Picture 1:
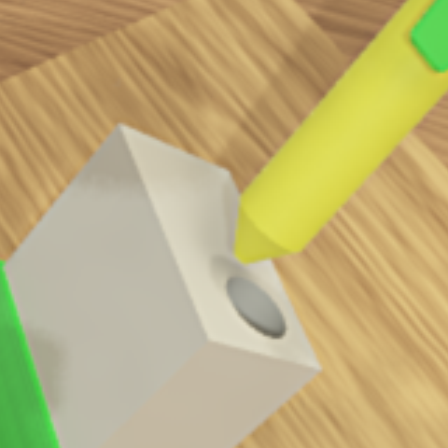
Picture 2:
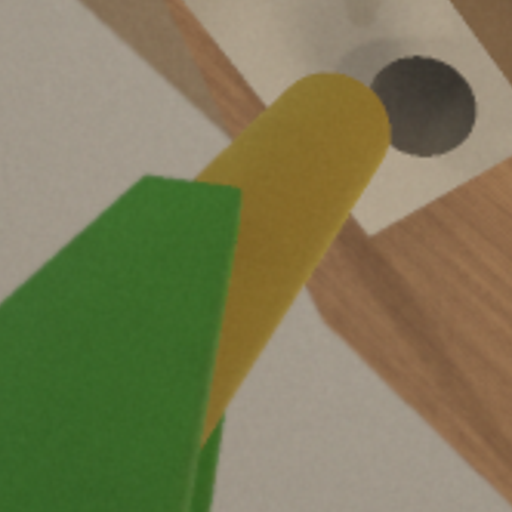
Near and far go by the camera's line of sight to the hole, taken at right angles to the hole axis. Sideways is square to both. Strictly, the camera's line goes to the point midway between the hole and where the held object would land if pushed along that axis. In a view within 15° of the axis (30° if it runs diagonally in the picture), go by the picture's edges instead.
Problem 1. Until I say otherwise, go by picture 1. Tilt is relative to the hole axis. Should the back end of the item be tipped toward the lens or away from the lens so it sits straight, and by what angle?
Toward the lens, 6°

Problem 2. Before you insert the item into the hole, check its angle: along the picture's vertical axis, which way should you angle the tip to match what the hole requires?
Up

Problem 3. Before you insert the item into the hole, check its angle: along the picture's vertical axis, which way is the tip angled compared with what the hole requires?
Down

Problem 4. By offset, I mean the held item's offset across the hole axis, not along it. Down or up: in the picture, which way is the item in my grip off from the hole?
up

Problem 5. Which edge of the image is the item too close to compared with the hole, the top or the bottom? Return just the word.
top

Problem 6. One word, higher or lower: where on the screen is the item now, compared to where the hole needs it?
higher
